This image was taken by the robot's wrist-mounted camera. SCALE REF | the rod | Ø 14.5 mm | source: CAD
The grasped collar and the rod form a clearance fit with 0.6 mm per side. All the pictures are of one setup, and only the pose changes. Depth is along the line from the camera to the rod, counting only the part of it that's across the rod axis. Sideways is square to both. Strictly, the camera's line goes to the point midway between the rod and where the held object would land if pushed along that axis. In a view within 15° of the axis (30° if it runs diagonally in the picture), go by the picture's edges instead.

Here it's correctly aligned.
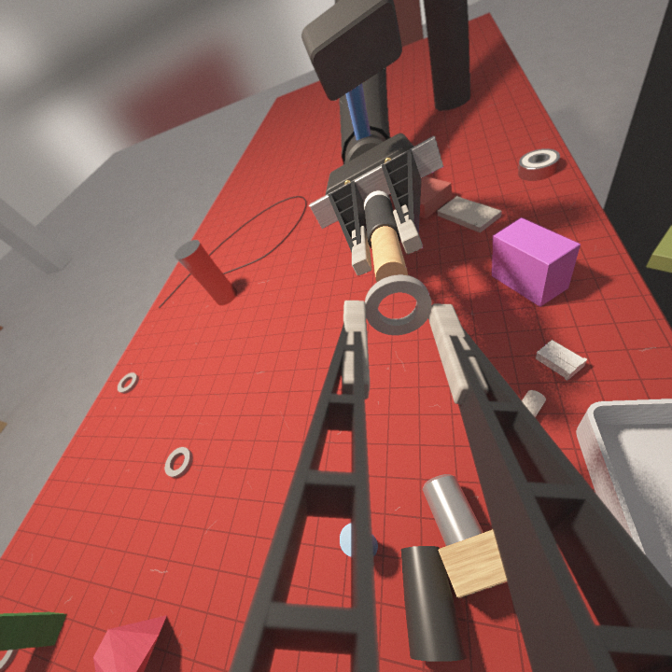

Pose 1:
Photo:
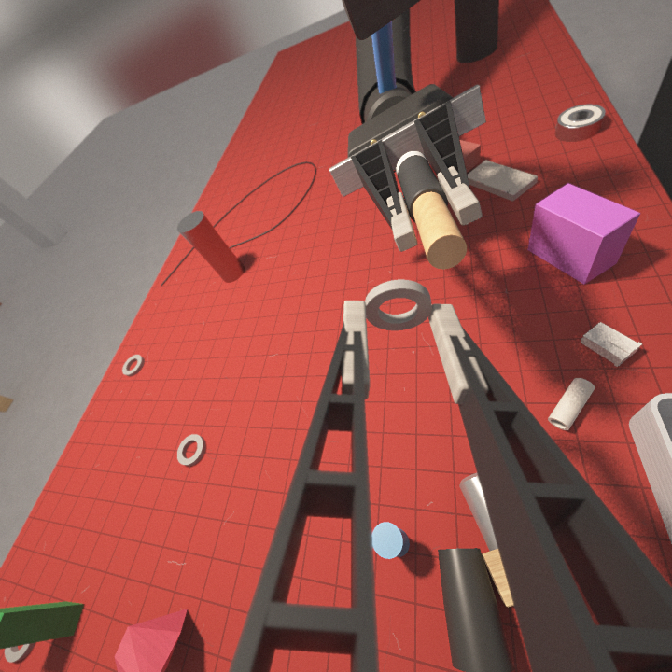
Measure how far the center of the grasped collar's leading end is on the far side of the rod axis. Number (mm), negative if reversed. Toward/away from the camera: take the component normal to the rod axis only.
9
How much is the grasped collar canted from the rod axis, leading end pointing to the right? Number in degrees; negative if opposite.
4
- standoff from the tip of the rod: 9 mm

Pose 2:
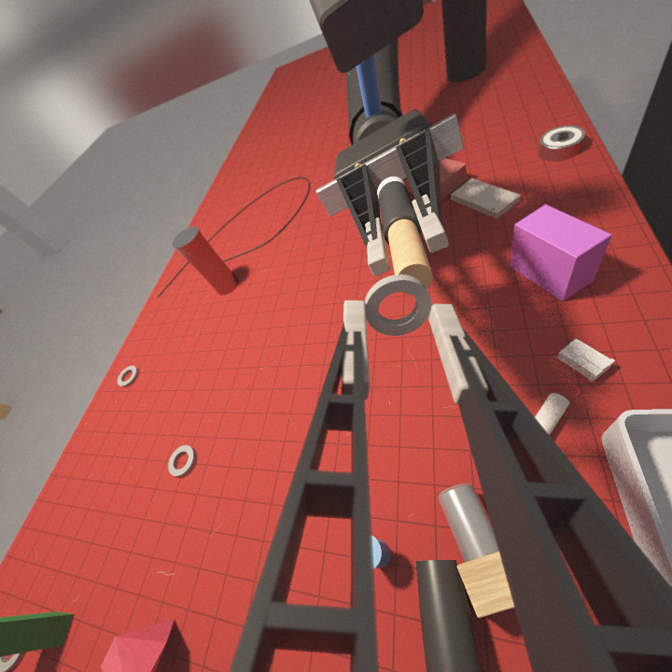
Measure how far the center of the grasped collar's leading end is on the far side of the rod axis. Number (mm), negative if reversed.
4
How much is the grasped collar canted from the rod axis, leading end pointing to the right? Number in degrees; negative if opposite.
-5
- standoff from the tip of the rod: 8 mm

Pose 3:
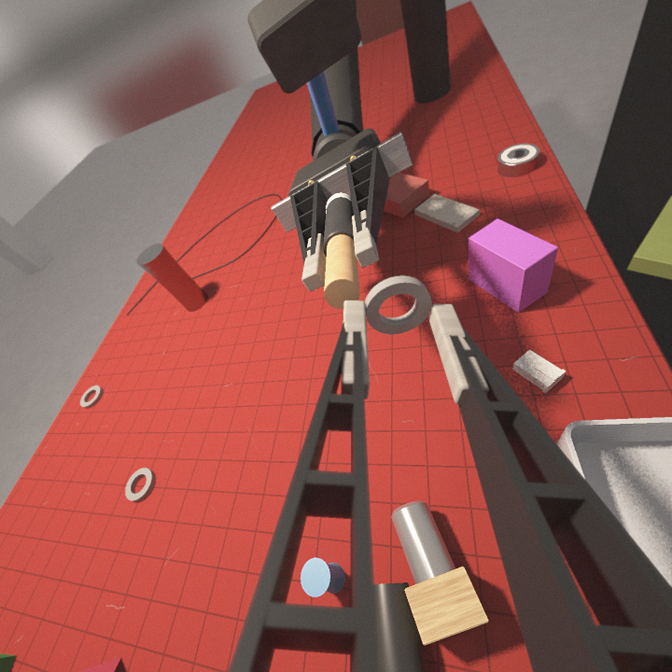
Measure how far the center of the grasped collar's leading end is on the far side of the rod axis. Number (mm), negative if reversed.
6
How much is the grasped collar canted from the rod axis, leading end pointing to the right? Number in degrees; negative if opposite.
-5
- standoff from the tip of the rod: 2 mm

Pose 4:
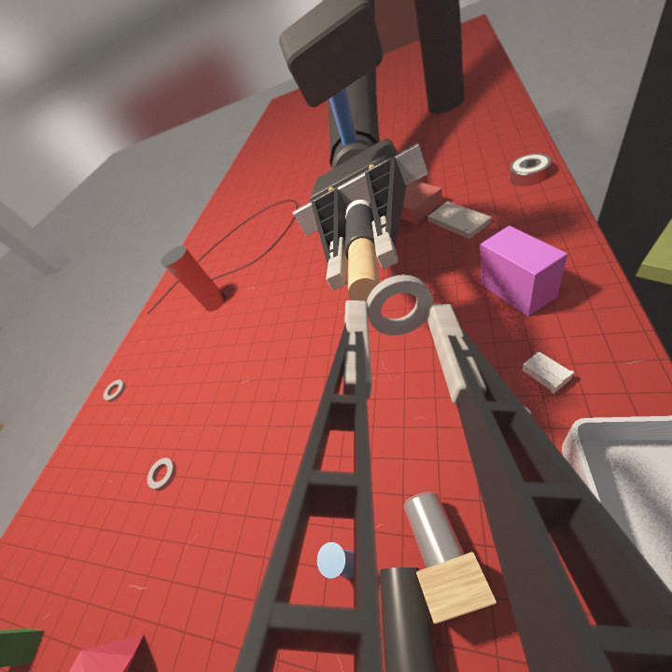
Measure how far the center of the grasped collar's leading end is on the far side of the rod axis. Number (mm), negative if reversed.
0
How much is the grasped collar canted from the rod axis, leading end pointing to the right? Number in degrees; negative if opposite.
-8
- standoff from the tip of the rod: 12 mm

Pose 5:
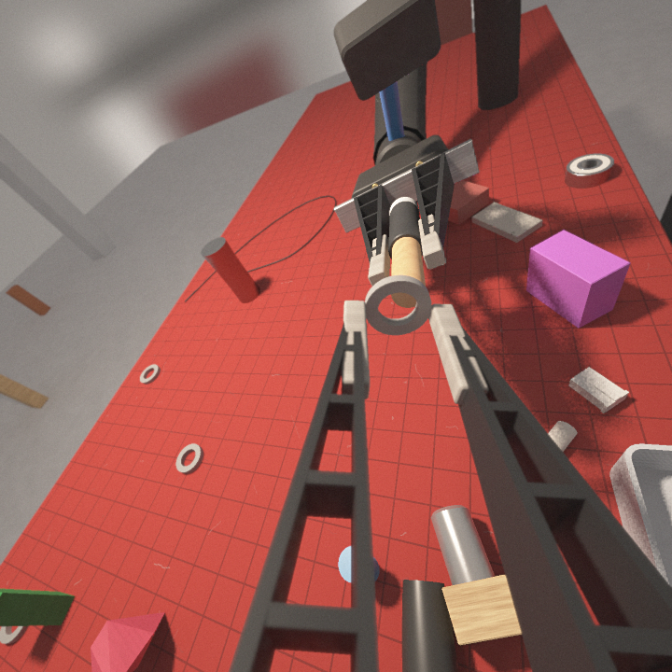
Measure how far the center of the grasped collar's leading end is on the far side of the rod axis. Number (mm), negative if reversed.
-1
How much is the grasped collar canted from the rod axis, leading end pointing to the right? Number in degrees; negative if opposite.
-6
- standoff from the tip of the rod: 8 mm

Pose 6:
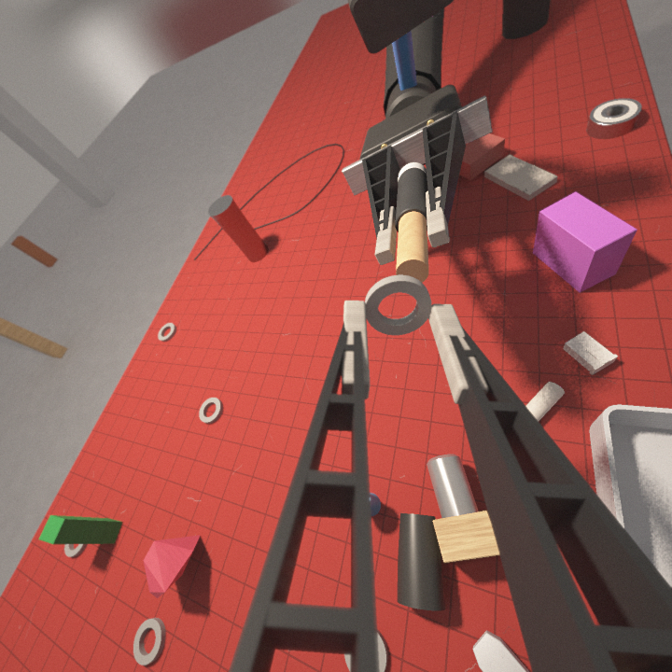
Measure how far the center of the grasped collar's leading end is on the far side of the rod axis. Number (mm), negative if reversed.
-3
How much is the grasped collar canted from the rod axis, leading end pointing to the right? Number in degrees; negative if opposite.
-8
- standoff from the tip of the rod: 23 mm

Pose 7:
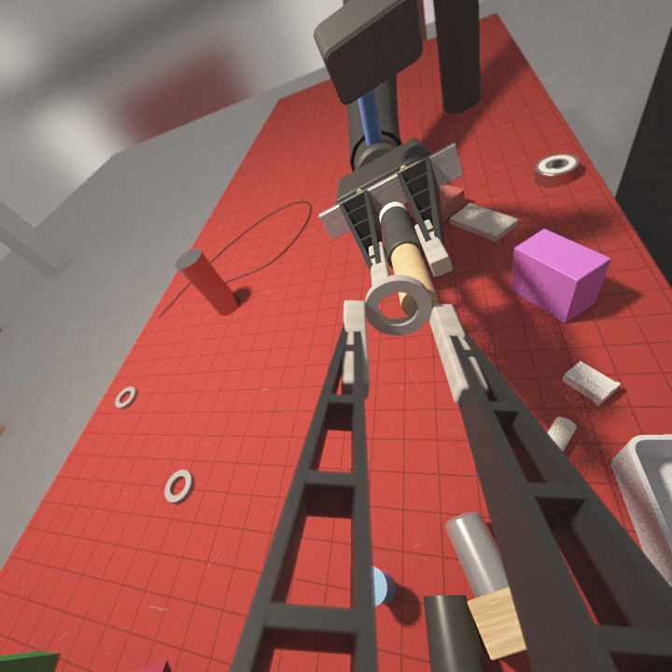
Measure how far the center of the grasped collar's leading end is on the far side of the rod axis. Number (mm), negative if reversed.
-4
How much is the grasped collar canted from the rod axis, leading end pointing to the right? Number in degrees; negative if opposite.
4
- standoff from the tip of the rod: 1 mm
